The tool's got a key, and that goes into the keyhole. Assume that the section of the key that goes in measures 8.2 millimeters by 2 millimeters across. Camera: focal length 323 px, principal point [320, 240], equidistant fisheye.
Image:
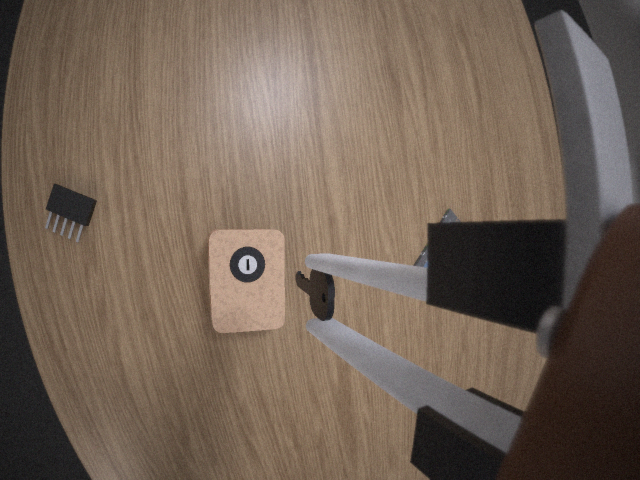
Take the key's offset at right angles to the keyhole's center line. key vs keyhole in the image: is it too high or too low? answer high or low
high
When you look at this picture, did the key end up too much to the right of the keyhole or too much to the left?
right
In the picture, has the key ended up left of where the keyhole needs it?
No
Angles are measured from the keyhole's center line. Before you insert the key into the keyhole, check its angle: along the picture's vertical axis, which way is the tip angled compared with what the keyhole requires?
Up
